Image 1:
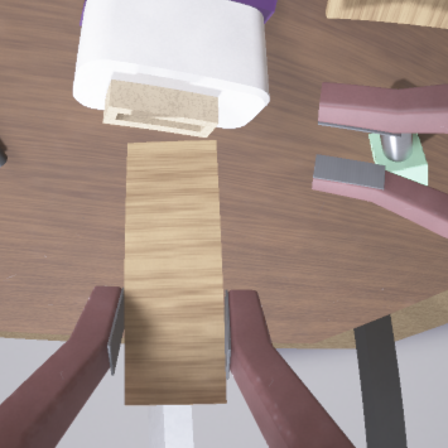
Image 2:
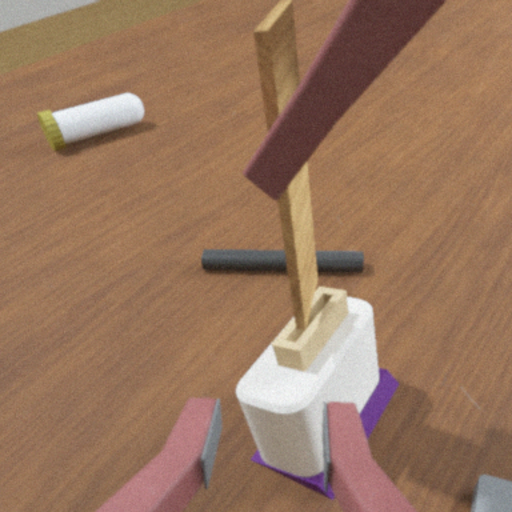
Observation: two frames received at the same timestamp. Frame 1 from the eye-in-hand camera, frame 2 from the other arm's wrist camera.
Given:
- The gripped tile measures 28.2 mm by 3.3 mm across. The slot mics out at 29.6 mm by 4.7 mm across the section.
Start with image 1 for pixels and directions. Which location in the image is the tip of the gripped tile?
(171, 143)

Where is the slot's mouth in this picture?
(160, 122)

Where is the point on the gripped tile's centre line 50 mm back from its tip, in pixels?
(173, 296)

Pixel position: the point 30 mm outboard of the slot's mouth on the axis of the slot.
(157, 208)

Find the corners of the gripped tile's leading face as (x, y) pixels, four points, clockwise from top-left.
(127, 142), (216, 139), (215, 144), (129, 148)

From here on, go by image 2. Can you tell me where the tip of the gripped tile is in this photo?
(307, 304)

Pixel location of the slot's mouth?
(310, 316)

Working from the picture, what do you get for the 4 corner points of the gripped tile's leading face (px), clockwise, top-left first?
(308, 280), (317, 280), (305, 330), (295, 330)

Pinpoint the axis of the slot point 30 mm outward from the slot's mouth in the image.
(294, 241)

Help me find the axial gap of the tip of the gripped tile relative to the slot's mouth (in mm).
8 mm

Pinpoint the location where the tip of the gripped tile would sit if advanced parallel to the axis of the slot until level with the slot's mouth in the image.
(311, 323)

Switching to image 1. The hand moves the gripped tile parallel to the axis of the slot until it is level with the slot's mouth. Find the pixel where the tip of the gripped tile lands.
(172, 120)

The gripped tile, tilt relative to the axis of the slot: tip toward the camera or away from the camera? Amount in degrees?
away, 5°

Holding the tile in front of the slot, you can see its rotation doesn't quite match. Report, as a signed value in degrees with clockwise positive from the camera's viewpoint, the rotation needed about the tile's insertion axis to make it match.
+20 degrees

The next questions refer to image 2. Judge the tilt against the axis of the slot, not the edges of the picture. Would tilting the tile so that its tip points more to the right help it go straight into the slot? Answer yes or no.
yes

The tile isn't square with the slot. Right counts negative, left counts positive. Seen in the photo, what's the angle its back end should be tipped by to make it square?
4°
